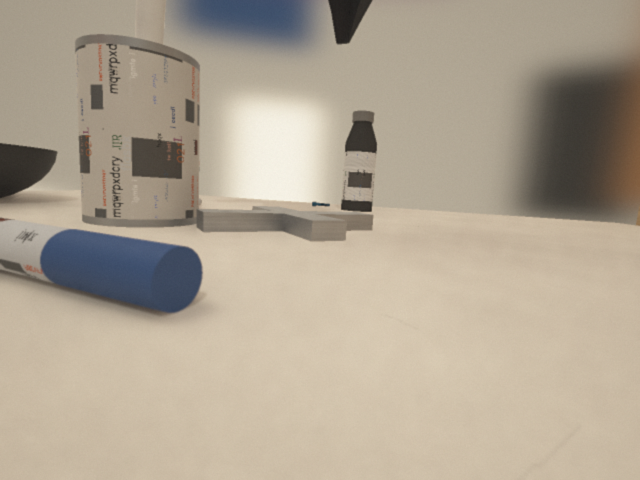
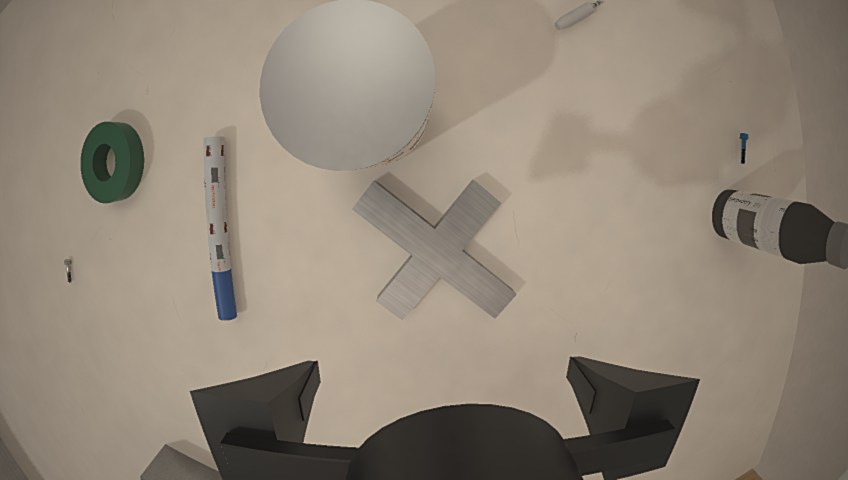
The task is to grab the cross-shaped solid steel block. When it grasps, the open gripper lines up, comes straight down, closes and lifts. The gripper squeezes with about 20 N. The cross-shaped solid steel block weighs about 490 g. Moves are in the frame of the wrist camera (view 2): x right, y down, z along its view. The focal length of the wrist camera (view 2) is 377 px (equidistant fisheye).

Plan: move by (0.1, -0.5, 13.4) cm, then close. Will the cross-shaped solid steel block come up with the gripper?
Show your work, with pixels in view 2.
Open fingertips: (370, 301) and (501, 300)
Their height above the table: 1.0 cm
Way in: a finger hits the cross-shaped solid steel block at (502, 307).
Answer: No.

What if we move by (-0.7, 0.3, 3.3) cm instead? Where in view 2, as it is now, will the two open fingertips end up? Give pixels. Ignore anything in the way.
(323, 353) and (528, 352)

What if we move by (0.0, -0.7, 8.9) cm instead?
(358, 309) and (515, 308)

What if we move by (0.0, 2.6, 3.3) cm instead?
(341, 399) and (539, 395)

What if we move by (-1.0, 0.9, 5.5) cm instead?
(329, 351) and (510, 351)
